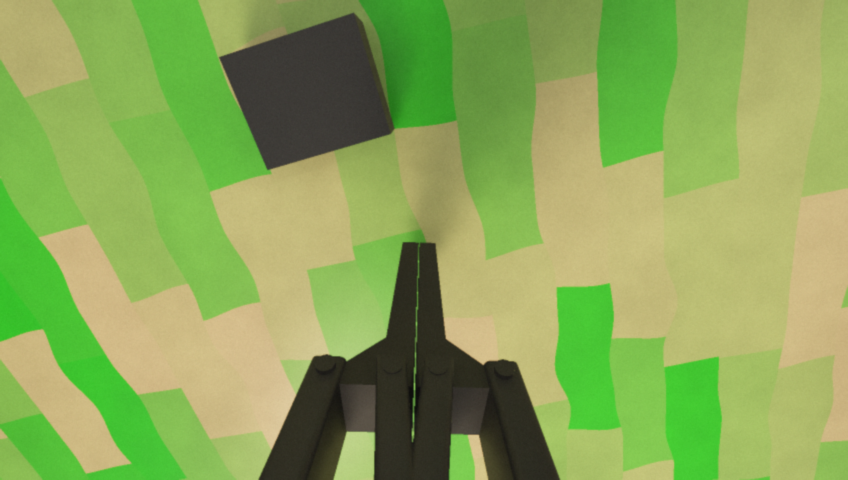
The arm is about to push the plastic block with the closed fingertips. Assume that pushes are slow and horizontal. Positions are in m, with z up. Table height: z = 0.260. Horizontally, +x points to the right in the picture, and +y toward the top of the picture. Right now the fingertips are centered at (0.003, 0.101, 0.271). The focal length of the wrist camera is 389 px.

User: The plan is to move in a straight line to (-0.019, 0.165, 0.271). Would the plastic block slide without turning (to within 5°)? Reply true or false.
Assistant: false
